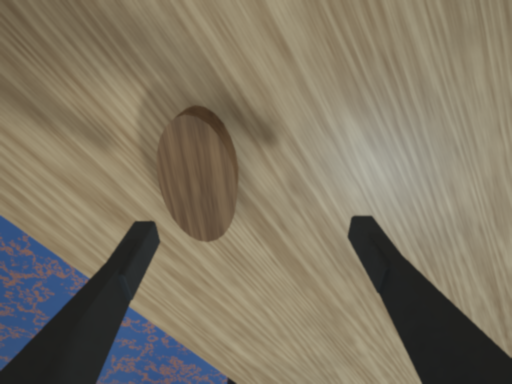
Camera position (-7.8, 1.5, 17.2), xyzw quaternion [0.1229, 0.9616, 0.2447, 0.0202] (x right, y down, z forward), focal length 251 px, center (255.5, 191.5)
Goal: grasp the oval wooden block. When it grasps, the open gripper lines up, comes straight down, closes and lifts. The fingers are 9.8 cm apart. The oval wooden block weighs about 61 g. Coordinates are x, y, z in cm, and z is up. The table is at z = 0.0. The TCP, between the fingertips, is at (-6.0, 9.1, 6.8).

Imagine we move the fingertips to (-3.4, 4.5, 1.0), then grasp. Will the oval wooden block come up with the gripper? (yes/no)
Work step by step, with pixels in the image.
Open fingertips: (119, 128) and (272, 125)
Their height above the table: 1.0 cm
Way in: clear.
The fingers overlap it by 2.0 cm from their tips.
Width at the pads: 3.7 cm
Once gripped, the pads press on it about 25° from head-on.
Weight: about 61 g
Center of mass: (202, 176), 3.3 cm horizontally from the middle of where it's gripped
The pads can hold that.
Answer: yes
